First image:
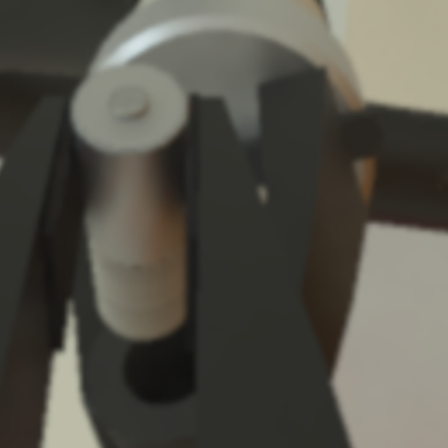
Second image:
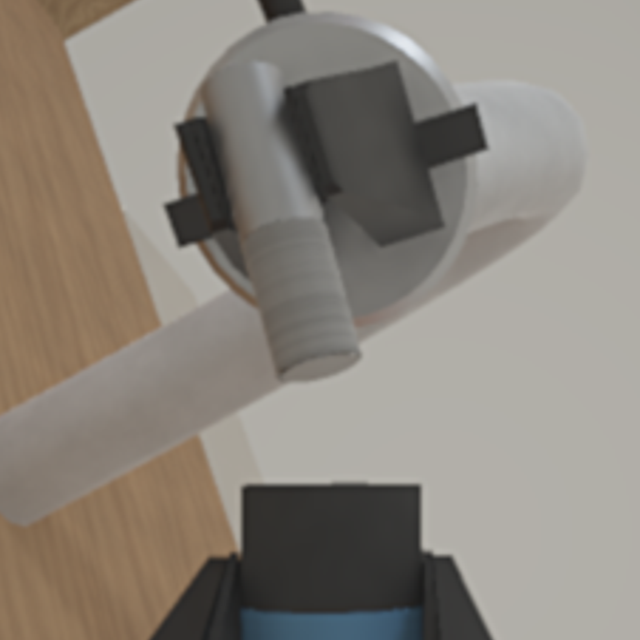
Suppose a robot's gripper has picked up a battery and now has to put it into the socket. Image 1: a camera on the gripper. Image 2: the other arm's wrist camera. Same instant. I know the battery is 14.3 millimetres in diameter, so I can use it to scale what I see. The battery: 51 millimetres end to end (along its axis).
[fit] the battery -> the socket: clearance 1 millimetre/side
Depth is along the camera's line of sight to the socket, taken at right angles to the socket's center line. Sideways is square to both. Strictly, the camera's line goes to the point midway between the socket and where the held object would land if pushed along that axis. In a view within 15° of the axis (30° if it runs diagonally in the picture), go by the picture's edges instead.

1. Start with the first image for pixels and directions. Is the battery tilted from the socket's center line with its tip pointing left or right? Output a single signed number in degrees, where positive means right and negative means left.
-12
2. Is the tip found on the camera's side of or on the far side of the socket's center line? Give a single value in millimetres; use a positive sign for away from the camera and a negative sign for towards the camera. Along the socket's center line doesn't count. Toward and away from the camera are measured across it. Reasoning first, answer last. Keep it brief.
The first image: tip at (144, 298), socket at (169, 361)
The second image: tip at (320, 369), socket at (331, 484)
Let g be the gap along the axis, d the offset away from the first image's camera, and s the offset to the right in the first image
s ≈ 1.6 mm
In the first image it looks 10.2 mm out along the axis: 0.58 g + 0.81 d = 10.2
In the second image it looks 18.6 mm out along the axis: 1.0 g + 0.02 d = 18.6
Solving: g = 18.6 mm, d = -0.7 mm
Final answer: -0.7
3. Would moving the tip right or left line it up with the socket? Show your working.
Tip at (144, 298), socket at (169, 361)
Gap along the axis ≈ 18.6 mm
Pushed straight in, it lands at (179, 359)
Its miss has a component of 9.5 px right
Scale that way ≈ 6.13 px/mm
Offset = 9.5 / 6.13 = 1.5 mm
Final answer: left
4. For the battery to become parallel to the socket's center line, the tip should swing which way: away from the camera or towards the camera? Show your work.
Tip at (144, 298)
50 mm back along its center line: (129, 106)
If it were straight, that would be at (23, 85)
The difference has a component of 57.2 px towards the camera
At about 5.4 px/mm, that's 57.2 / 5.4 = 10.6 mm
Its rear end leans asin(10.6 / 50) = 12° that way, so its tip points away from the camera
Final answer: towards
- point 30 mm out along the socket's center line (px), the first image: (109, 258)
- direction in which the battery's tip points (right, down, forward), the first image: [-0.04, 0.60, 0.80]
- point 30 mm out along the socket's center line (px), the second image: (330, 298)
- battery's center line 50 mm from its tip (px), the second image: (242, 85)
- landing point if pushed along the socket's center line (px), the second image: (321, 484)
